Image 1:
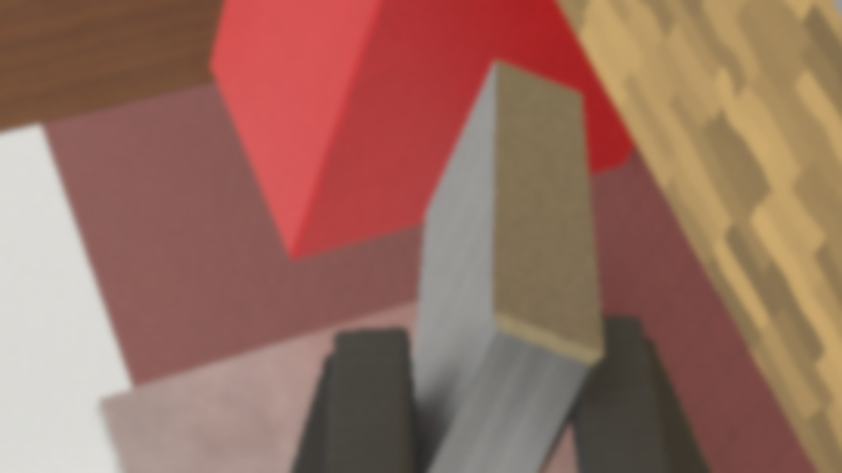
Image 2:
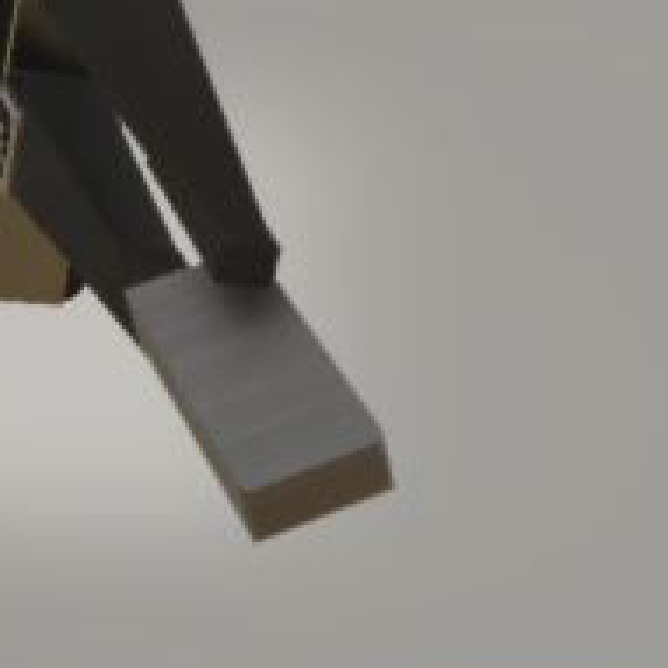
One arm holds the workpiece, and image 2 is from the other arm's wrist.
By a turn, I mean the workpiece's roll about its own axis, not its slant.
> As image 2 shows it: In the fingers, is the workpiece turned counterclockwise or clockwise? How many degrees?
Counterclockwise, 26°
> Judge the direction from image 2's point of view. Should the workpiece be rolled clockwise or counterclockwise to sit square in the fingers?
Clockwise
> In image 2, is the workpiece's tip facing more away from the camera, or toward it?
Toward
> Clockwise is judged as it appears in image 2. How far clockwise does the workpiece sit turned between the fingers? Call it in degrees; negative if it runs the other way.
-26
